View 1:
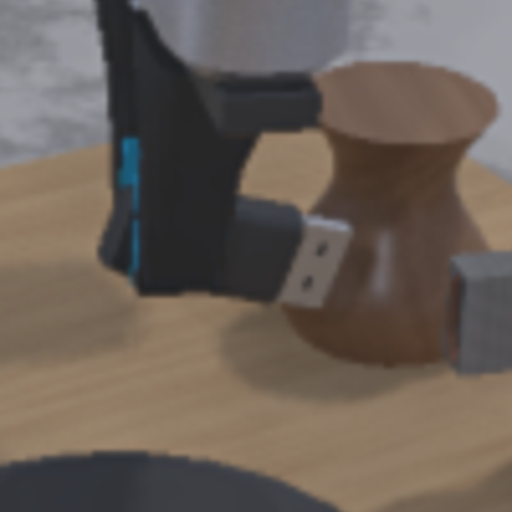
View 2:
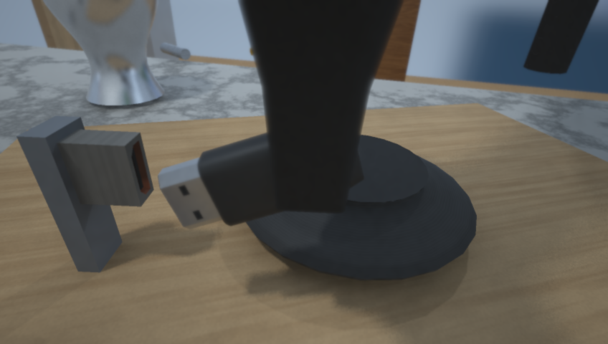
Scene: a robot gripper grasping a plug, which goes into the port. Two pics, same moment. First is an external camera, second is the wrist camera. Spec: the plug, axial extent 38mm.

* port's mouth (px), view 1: (454, 316)
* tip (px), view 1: (332, 263)
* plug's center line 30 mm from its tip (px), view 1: (164, 234)
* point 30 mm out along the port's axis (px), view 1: (268, 336)
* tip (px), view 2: (174, 202)
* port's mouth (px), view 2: (140, 169)
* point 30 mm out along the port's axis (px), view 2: (259, 175)
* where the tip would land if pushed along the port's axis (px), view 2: (102, 199)
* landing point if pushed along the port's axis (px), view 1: (421, 254)

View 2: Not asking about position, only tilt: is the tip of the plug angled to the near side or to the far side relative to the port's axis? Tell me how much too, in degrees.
far side, 6 degrees

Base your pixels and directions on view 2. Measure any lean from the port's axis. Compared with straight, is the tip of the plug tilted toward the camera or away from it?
The tip is tilted 6° away from the camera.

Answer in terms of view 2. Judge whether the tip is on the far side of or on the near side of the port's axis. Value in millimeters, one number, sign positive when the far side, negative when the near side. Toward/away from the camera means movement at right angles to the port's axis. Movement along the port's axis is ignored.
-14.6

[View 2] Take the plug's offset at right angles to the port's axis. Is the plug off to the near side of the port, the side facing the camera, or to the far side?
near

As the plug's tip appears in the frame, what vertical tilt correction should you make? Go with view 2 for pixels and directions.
Tip tilted up

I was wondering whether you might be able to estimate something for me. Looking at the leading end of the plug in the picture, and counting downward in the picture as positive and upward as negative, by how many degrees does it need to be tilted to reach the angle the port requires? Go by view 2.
-19°

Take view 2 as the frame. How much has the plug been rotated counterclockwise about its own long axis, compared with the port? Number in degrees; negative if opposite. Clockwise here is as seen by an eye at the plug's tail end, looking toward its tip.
-2

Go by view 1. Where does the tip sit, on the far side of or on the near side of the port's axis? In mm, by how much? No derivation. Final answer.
far side, 12.7 mm
